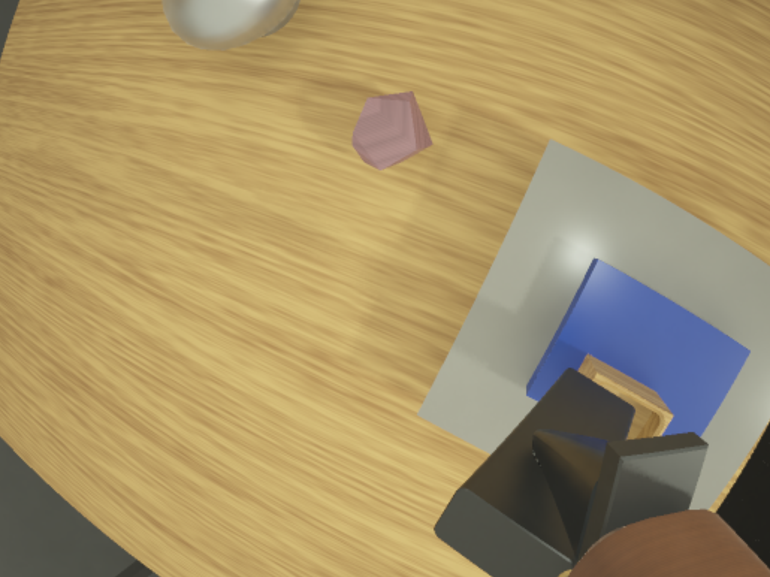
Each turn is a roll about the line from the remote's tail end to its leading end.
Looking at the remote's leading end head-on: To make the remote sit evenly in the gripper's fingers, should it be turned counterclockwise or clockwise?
clockwise
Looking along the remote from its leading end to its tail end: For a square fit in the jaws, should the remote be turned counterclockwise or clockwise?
clockwise
